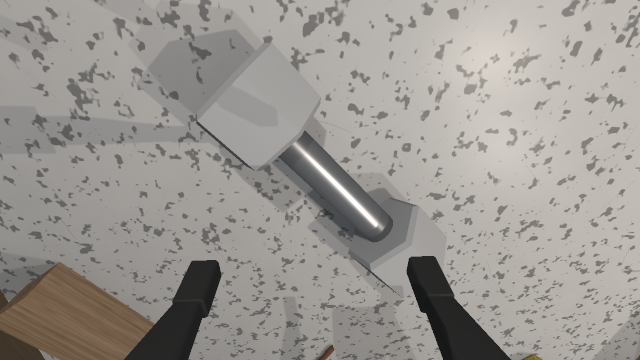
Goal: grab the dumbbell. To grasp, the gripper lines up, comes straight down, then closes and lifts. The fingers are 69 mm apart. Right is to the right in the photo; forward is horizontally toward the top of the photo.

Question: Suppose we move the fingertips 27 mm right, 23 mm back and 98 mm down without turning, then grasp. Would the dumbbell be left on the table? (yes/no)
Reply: yes

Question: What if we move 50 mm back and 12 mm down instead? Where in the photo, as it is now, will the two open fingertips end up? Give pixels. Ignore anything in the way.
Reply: [243, 322] and [385, 319]

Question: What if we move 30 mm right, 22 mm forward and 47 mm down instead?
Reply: [302, 157] and [448, 156]

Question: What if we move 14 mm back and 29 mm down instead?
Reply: [241, 244] and [386, 242]

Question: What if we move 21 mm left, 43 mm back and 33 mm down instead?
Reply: [210, 281] and [339, 278]
